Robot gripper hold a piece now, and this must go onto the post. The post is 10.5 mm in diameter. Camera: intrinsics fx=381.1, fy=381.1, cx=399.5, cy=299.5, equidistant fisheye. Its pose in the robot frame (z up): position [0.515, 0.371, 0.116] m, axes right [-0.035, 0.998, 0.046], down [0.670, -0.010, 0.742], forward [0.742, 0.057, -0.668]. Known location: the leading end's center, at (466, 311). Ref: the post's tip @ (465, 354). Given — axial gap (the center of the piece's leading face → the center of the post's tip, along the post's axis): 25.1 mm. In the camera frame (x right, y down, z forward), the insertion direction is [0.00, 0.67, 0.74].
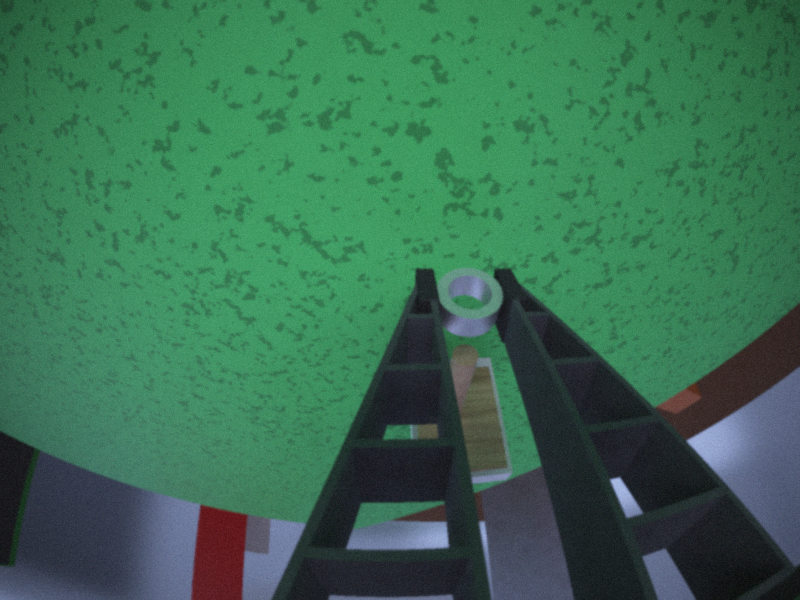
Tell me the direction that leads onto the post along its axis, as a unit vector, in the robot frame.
[1.00, 0.03, 0.00]
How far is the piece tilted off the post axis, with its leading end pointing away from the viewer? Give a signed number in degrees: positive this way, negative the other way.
3
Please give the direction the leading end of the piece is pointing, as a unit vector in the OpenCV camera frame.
[0.01, 0.64, 0.77]
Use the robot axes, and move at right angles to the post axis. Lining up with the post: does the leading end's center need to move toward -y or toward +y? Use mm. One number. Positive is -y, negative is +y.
-3.0
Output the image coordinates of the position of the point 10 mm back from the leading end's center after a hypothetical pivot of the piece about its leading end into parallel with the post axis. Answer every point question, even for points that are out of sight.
(470, 291)
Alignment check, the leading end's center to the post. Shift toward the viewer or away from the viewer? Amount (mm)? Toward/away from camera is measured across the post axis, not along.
toward, 0.6 mm
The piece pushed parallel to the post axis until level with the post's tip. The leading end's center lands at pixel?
(457, 351)
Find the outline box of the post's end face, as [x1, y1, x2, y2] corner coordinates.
[452, 344, 478, 365]
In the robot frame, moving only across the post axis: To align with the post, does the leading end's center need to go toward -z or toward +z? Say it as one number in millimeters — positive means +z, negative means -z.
1.7
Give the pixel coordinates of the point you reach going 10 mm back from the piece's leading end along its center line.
(469, 292)
